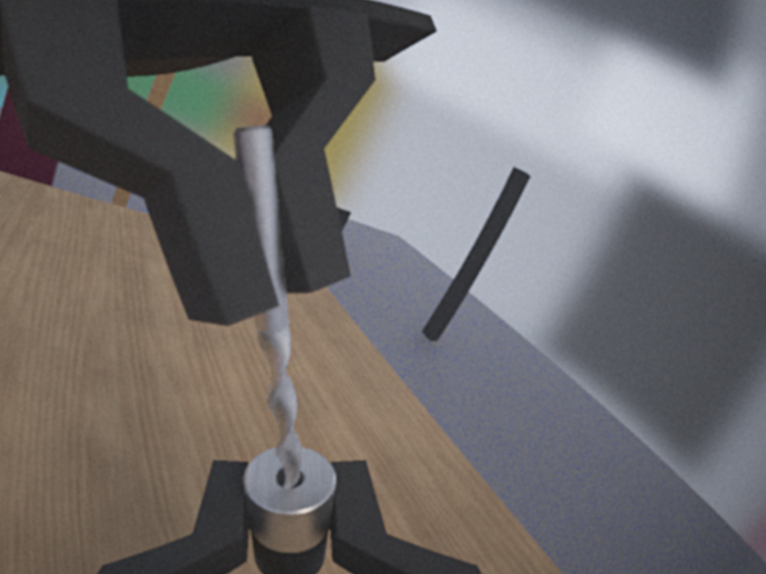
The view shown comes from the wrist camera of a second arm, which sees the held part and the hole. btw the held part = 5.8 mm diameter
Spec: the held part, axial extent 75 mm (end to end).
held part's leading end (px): (292, 480)
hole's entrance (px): (289, 476)
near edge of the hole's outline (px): (289, 487)
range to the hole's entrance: 9.9 cm
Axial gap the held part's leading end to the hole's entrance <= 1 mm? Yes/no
yes
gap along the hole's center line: 0.3 mm
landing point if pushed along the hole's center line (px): (292, 481)
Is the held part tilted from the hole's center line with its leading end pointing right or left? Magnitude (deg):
right, 5 degrees
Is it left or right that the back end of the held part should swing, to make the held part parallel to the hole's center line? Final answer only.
right
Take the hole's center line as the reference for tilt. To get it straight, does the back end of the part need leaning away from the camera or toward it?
Toward the camera
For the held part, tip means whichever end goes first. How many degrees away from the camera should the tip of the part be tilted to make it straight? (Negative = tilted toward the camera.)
2°
